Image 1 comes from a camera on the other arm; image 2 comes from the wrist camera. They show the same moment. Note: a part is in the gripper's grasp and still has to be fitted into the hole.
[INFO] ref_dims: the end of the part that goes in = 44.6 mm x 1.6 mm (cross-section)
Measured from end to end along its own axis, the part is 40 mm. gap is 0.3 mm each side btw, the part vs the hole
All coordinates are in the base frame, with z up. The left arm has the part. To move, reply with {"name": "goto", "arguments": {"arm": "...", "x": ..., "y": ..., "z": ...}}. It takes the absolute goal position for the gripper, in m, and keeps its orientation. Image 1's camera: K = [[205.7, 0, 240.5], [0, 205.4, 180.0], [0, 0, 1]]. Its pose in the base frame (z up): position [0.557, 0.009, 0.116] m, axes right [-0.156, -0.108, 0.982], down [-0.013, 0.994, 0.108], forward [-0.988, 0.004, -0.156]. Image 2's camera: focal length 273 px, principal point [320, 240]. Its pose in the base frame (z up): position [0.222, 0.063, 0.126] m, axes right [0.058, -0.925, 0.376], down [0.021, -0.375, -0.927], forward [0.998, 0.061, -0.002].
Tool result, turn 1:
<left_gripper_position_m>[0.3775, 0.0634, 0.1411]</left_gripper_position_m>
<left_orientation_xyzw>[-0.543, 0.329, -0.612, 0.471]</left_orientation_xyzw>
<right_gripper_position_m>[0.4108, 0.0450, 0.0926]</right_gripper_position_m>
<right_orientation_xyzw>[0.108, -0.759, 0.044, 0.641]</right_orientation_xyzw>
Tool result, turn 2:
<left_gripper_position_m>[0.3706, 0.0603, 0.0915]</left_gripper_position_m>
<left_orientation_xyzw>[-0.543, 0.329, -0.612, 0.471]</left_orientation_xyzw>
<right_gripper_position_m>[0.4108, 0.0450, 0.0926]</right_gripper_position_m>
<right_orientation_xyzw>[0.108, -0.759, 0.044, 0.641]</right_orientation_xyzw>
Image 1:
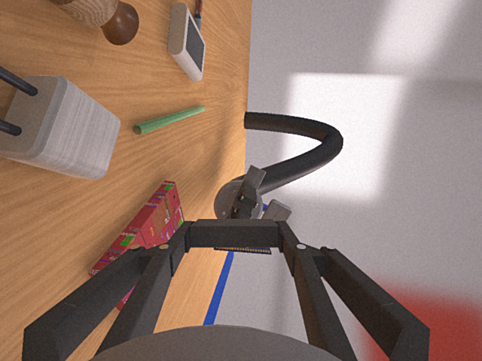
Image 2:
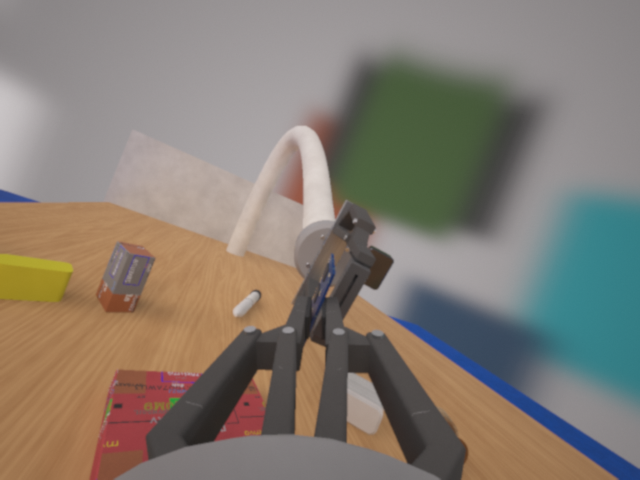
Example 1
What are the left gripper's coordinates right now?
[0.3706, 0.0603, 0.0915]
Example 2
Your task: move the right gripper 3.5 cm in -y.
{"name": "goto", "arguments": {"arm": "right", "x": 0.4108, "y": 0.0100, "z": 0.0926}}
